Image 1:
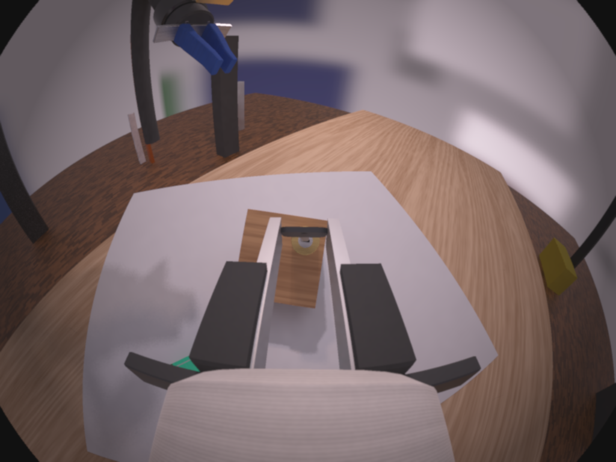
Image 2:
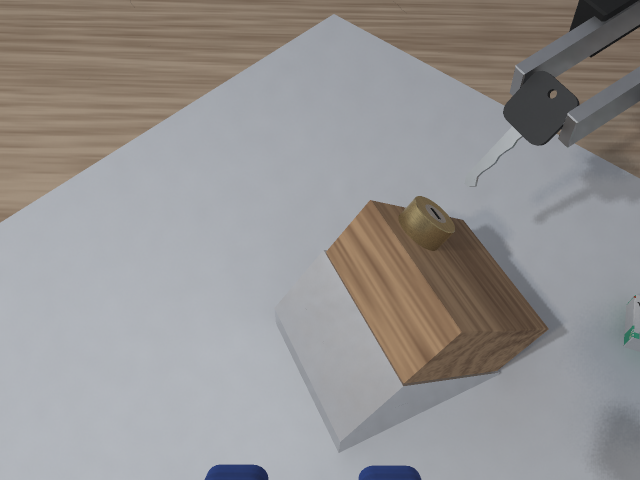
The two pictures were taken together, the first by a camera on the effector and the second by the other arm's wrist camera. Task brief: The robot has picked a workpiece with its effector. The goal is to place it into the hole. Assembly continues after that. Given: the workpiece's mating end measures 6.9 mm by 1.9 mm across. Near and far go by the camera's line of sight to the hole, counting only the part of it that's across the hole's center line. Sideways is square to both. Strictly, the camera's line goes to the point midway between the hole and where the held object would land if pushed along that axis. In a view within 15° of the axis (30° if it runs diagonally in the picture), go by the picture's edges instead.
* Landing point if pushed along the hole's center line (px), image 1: [304, 242]
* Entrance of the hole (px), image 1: [305, 240]

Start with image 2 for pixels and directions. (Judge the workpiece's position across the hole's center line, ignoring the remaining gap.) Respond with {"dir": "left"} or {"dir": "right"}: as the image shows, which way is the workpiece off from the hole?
{"dir": "right"}

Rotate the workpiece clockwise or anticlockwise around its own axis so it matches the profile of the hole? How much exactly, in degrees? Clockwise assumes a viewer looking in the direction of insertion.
Unclear from this view: probably between 13.0° clockwise and 17.0° anticlockwise. I'd look again from closer, or from another side.
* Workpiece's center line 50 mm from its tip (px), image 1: [304, 231]
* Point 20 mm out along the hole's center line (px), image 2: [463, 184]
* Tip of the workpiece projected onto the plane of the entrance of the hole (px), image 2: [438, 215]

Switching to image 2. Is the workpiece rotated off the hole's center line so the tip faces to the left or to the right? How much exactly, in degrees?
Left, 0.1°
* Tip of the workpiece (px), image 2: [466, 185]
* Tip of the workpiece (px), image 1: [304, 240]
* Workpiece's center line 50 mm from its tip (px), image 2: [545, 103]
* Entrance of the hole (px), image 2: [435, 213]
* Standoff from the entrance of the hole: 20.6 mm

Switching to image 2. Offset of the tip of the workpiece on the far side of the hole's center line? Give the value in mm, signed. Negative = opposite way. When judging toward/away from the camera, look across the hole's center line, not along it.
1.0

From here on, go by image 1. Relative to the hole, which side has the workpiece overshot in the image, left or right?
Left

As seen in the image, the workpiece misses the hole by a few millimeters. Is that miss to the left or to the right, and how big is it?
To the left, 1.2 mm
